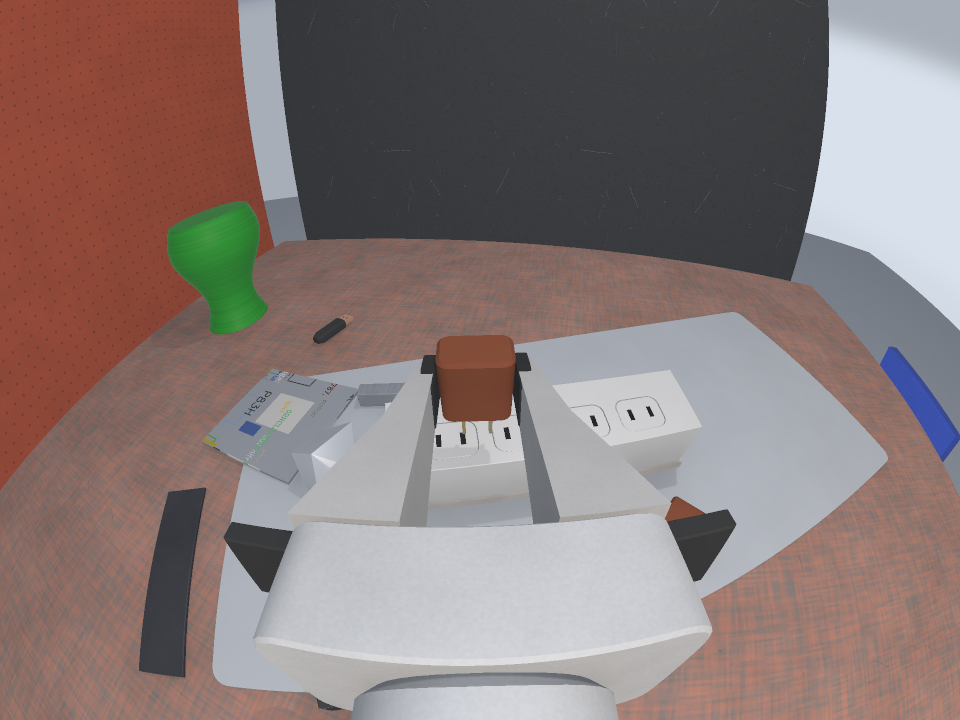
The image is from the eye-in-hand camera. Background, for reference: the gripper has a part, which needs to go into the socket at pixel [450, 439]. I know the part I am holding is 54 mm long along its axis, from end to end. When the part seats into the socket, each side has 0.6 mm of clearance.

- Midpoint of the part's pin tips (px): (477, 428)
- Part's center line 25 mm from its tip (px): (476, 396)
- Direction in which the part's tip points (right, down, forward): [0.02, 0.72, 0.70]
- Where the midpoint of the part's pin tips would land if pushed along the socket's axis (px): (477, 441)
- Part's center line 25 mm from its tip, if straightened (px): (476, 396)
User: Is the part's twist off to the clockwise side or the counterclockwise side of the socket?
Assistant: clockwise
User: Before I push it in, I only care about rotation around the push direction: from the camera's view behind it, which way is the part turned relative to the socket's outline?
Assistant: Clockwise
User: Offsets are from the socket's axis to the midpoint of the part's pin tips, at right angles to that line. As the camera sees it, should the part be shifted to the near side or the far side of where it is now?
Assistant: the far side
